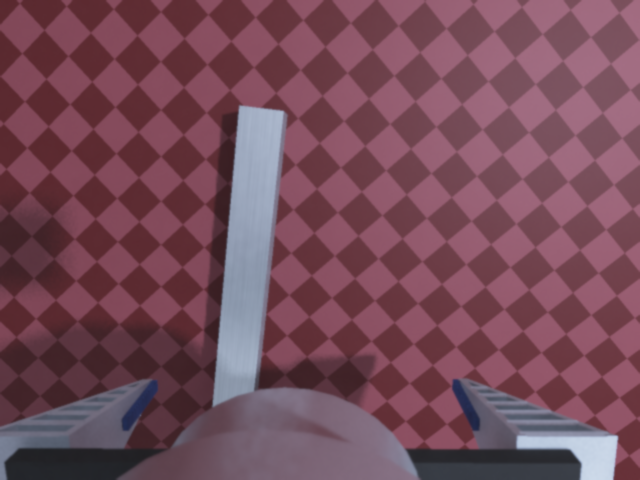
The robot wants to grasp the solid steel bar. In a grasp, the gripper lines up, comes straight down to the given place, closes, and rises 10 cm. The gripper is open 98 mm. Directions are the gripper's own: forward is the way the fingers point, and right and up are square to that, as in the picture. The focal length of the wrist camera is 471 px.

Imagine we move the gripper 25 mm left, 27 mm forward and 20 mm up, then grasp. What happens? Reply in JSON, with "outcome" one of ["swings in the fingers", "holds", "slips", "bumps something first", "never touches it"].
{"outcome": "never touches it"}
